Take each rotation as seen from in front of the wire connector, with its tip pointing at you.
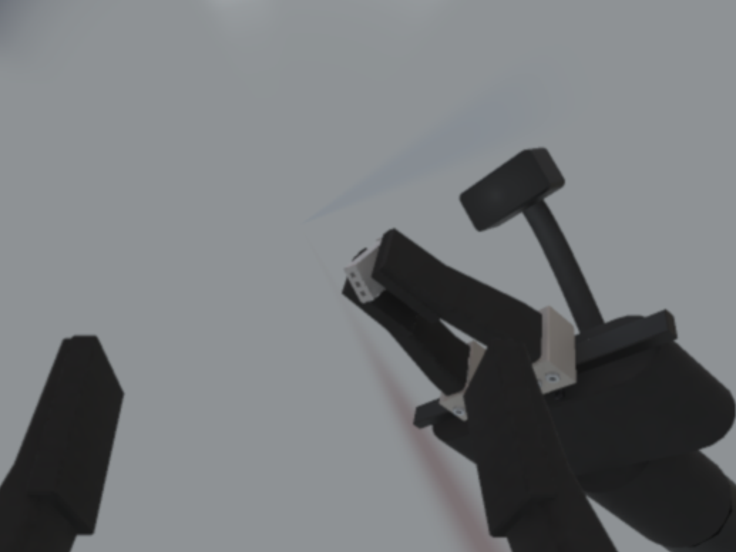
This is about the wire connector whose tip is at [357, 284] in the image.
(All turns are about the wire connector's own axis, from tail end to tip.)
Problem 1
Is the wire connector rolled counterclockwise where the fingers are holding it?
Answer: no
